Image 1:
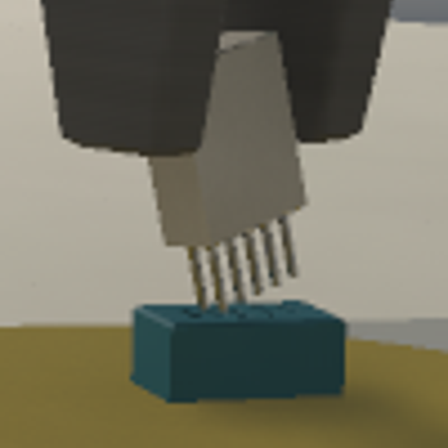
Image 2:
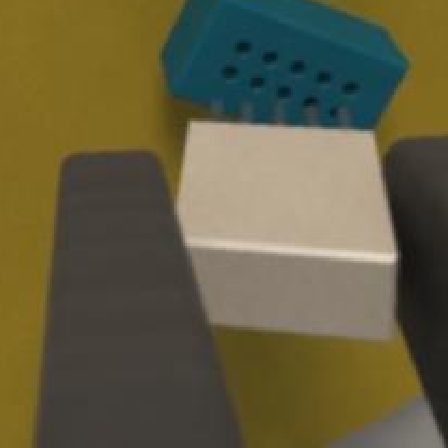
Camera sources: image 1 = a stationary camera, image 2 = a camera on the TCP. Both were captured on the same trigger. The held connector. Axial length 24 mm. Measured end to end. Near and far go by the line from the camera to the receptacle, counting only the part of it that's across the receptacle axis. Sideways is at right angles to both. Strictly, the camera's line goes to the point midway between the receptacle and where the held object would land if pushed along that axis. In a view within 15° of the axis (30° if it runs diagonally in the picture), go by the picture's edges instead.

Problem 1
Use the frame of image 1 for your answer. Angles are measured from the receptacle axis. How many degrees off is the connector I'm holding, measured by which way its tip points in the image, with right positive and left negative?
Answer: 12°

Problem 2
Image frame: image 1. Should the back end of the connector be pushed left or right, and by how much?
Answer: Right, 12°

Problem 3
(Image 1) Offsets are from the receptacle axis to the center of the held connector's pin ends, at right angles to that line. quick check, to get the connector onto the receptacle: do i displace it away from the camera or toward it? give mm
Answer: away from the camera, 3 mm

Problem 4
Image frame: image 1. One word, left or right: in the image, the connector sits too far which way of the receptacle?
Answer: right

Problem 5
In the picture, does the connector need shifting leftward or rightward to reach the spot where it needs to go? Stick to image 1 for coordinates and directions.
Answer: It needs shifting leftward.

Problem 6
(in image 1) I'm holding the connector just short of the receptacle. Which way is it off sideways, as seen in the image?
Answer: Right.

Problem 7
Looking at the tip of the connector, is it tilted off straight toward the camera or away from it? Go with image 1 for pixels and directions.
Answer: Away

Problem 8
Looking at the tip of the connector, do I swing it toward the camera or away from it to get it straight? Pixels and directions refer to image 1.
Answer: Toward
